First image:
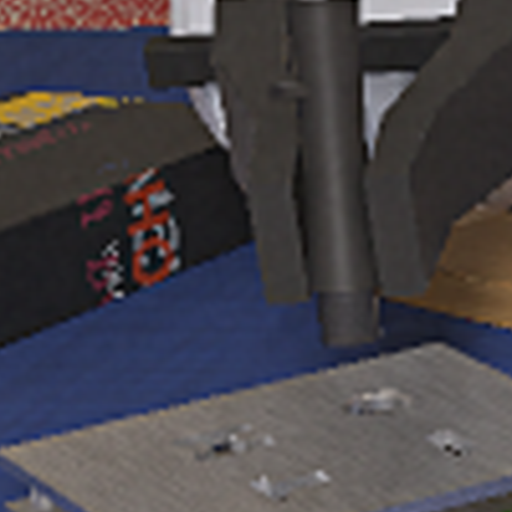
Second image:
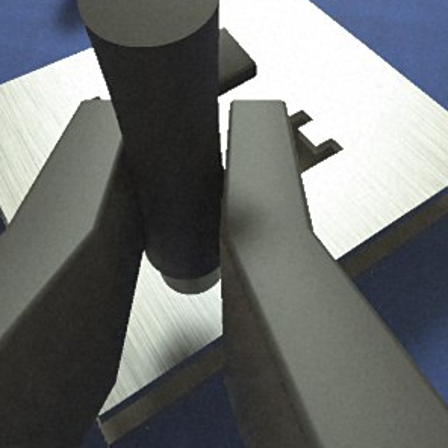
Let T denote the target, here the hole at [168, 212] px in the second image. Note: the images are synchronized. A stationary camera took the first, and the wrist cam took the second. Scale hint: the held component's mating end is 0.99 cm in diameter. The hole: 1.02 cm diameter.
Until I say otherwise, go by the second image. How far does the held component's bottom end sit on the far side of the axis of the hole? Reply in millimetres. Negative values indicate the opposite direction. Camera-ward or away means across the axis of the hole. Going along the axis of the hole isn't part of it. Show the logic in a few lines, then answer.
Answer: The second image: lower end at x=193, y=262, hole at x=168, y=212
The first image: lower end at x=350, y=341, hole at x=376, y=403
Let g be the gap along the axis, d the offset away from the second image's camera, and s the offset to the right in the second image
s ≈ 2.8 mm
In the second image it looks -7.5 mm out along the axis: 0.61 g + 0.8 d - 0.01 s = -7.5
In the first image it looks 10.5 mm out along the axis: 0.95 g - 0.3 d = 10.5
Solving: g = 6.5 mm, d = -14.3 mm
Answer: -14.3

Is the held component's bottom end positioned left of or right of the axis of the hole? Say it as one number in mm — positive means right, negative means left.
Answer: 2.8

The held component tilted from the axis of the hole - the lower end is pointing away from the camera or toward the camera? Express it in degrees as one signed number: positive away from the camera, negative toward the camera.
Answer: 9

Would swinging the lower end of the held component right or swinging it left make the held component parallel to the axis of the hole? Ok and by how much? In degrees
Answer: 1 degree left
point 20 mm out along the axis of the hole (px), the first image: x=363, y=283
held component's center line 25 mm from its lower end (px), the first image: x=338, y=189
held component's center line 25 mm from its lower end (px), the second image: x=178, y=174
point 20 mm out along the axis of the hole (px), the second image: x=156, y=129
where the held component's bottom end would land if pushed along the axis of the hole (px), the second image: x=195, y=287
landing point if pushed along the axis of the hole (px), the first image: x=355, y=379
